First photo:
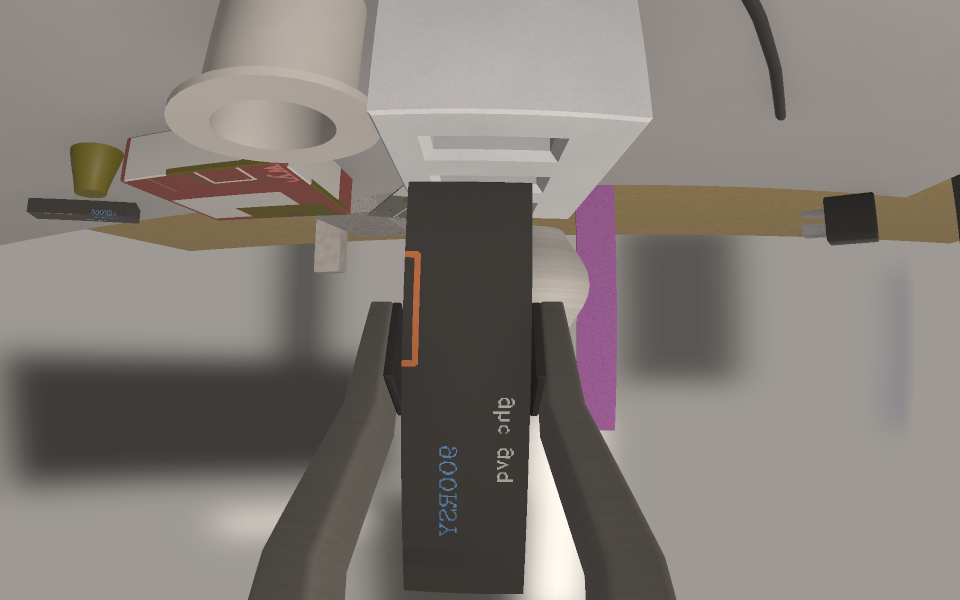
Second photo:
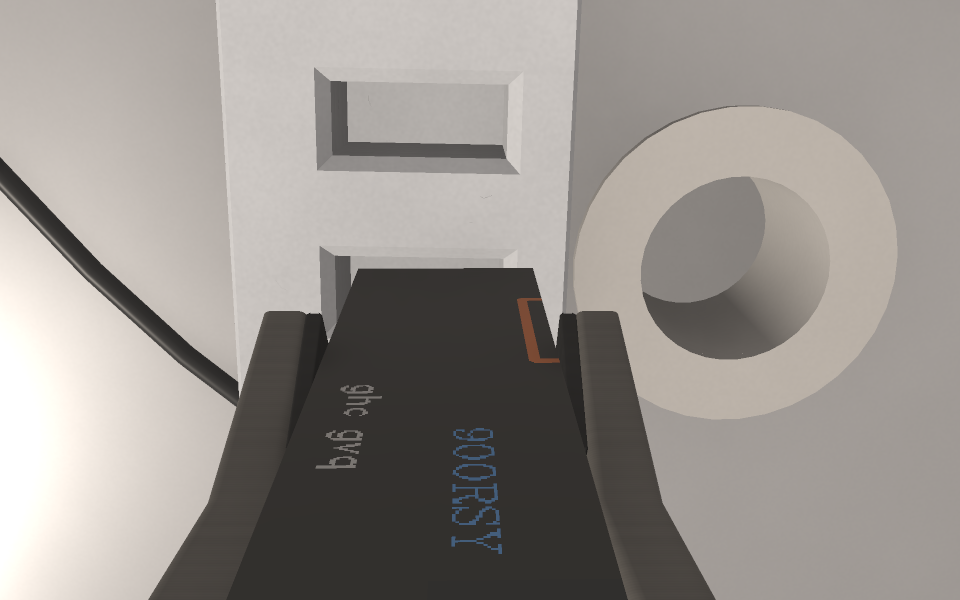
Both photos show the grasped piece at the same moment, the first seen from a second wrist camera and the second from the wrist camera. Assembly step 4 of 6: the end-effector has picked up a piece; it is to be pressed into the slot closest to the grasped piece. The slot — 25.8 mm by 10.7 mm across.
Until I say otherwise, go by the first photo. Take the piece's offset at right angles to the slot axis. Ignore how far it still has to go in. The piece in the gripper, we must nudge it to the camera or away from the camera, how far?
To the camera, 2 mm.
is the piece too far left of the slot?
yes
